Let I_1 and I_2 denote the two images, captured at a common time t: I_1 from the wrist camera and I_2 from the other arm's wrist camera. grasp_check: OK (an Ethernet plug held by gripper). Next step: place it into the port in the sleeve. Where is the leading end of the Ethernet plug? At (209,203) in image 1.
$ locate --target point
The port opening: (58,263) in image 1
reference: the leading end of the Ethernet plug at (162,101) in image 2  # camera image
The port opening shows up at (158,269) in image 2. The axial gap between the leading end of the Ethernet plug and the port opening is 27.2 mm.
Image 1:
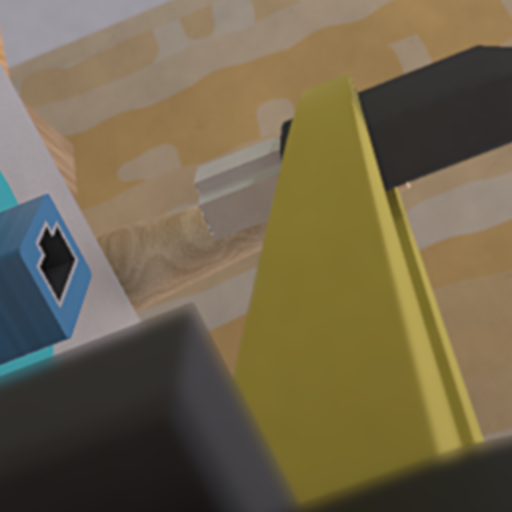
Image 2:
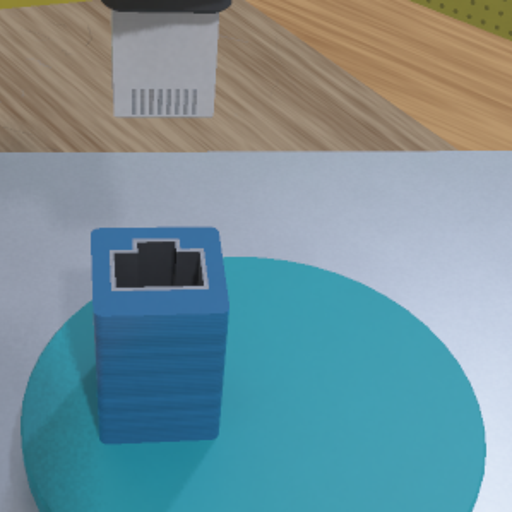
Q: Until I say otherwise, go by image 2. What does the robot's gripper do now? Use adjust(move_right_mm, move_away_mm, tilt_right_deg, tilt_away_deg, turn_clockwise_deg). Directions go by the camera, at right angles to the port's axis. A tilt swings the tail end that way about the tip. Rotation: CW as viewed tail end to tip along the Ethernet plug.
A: adjust(-0.1, 0.1, 0, 0, 0)
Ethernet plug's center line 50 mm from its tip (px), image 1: (500,90)
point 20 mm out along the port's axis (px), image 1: (168,219)
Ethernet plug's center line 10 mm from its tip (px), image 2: (163,25)
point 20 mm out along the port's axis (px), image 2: (160,150)
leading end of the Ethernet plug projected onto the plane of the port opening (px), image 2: (159,270)
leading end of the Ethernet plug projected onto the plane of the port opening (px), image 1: (58,263)

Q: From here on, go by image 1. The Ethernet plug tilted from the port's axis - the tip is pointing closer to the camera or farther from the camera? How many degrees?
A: 0°
